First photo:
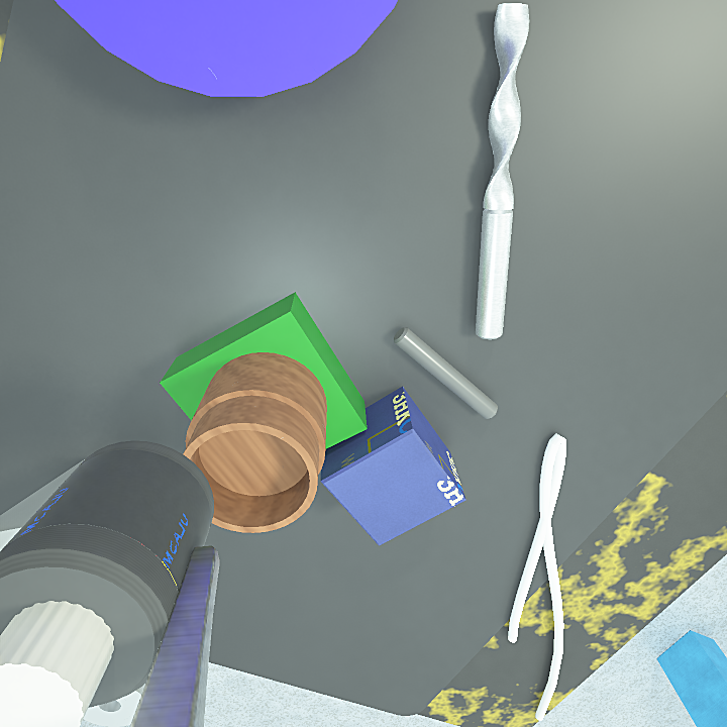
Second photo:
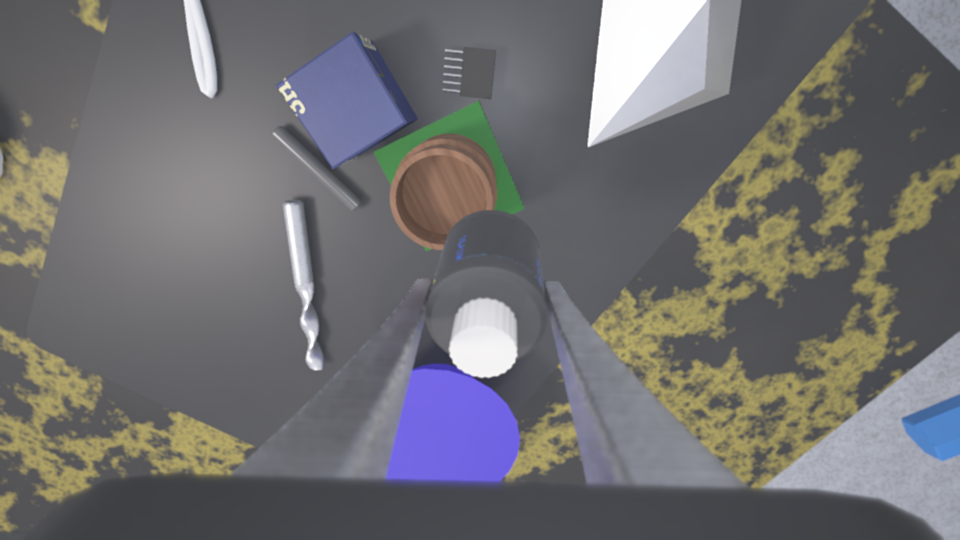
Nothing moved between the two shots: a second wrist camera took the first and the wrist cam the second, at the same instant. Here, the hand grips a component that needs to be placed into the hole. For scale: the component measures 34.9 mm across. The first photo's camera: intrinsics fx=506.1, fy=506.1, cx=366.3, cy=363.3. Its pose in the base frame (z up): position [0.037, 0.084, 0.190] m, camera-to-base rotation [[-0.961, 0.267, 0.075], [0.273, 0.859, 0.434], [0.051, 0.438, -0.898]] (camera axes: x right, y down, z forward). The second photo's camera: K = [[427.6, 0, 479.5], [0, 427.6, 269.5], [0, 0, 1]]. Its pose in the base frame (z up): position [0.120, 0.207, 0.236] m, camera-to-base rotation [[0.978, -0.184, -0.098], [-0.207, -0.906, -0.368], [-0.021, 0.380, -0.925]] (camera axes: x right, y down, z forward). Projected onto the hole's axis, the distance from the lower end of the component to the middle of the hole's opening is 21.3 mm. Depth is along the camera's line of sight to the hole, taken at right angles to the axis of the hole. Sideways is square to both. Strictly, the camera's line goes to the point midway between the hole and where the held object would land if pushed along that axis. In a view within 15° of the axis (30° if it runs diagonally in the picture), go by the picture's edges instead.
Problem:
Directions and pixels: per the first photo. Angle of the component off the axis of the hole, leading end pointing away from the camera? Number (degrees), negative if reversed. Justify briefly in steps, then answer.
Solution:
Leading end at (145, 499)
50 mm back along its center line: (40, 676)
If it were straight, that would be at (40, 706)
The difference has a component of 26.8 px toward the camera
At about 3.74 px/mm, that's 26.8 / 3.74 = 7.2 mm
Its rear end leans asin(7.2 / 50) = 8° that way, so its leading end points away from the camera
=> 8
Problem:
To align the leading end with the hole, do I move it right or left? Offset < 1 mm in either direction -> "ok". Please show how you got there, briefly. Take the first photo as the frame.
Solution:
Leading end at (145, 499), hole at (248, 481)
Gap along the axis ≈ 21.3 mm
Pushed straight in, it lands at (170, 449)
Its miss has a component of 84.6 px left
Scale that way ≈ 3.46 px/mm
Offset = 84.6 / 3.46 = 24.5 mm
=> Right
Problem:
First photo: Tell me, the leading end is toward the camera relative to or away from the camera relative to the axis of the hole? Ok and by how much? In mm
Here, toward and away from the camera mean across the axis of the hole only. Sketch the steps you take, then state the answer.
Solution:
The first photo: leading end at (145, 499), hole at (248, 481)
The second photo: leading end at (491, 251), hole at (441, 201)
Let g be the gap along the axis, d the offset away from the first photo's camera, and s the offset to the right in the first photo
s ≈ -24.5 mm
In the first photo it looks 9.3 mm out along the axis: 0.64 g + 0.76 d + 0.09 s = 9.3
In the second photo it looks 8.8 mm out along the axis: 0.25 g - 0.97 d - 0.03 s = 8.8
Solving: g = 21.3 mm, d = -2.8 mm
=> Toward, 2.8 mm
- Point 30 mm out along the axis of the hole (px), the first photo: (229, 558)
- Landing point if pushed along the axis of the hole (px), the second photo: (491, 234)
